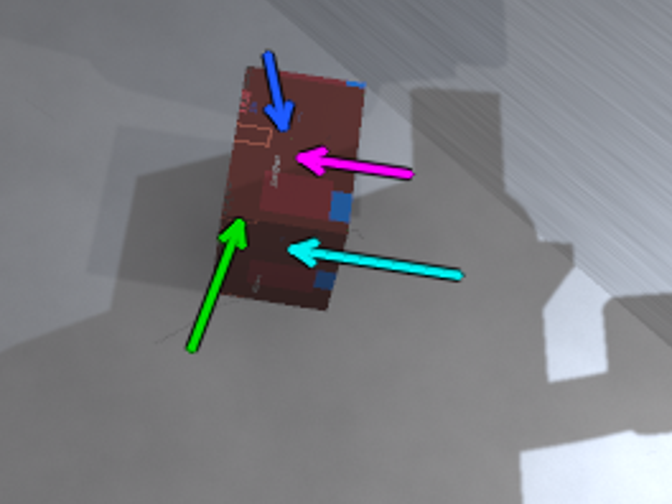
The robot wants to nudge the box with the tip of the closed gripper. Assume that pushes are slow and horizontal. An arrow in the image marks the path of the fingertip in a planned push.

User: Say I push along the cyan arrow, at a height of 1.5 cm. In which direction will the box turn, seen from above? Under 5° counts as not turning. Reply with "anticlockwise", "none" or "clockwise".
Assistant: clockwise
